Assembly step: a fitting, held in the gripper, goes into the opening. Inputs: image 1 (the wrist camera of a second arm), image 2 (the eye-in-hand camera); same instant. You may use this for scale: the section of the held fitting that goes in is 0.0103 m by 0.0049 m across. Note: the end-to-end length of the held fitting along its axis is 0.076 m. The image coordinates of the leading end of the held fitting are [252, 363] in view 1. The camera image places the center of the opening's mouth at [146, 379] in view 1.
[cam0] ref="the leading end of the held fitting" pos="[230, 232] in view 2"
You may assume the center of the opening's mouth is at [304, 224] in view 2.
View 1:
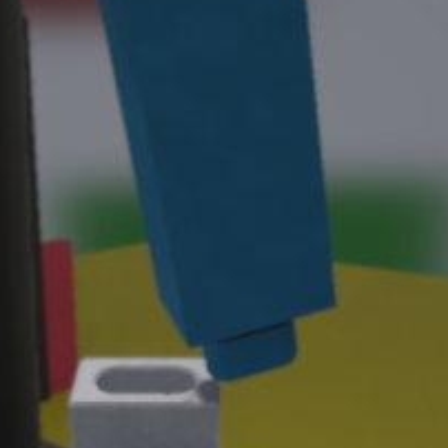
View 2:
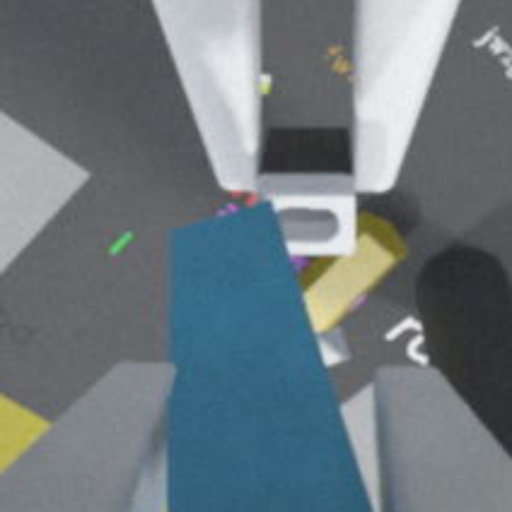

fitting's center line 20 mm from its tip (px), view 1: [226, 191]
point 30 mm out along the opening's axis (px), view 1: [140, 102]
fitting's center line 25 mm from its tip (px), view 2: [242, 303]
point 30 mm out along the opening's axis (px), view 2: [299, 326]
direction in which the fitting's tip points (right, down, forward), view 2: [-0.13, -0.28, 0.95]
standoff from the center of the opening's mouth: 1.7 mm
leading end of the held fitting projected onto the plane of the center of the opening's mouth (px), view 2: [231, 228]
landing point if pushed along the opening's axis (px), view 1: [252, 376]
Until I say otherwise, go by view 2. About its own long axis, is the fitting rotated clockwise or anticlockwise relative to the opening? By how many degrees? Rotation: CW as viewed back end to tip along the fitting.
16° anticlockwise
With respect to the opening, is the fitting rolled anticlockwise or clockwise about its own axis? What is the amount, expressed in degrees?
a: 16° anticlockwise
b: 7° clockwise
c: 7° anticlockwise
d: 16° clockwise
a
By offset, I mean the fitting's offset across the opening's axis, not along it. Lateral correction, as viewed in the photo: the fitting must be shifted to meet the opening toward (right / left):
Right
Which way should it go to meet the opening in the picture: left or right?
Right
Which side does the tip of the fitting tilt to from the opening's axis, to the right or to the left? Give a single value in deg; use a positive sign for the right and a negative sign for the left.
-9
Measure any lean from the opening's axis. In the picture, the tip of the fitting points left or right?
left
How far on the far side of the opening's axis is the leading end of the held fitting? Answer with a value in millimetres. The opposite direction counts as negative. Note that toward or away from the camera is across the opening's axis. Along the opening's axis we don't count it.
2.3
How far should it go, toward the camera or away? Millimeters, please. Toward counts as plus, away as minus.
+2.3 mm
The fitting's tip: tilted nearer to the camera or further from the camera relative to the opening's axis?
further
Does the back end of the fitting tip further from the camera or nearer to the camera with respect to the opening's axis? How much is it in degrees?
5° nearer
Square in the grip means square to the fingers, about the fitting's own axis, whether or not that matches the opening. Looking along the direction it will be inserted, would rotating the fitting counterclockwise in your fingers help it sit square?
No
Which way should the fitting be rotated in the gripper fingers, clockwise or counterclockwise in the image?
Clockwise
